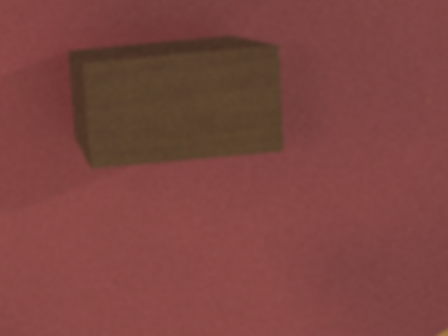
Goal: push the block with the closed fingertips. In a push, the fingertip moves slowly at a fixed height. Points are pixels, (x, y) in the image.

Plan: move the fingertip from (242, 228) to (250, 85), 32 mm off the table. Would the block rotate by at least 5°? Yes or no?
Yes
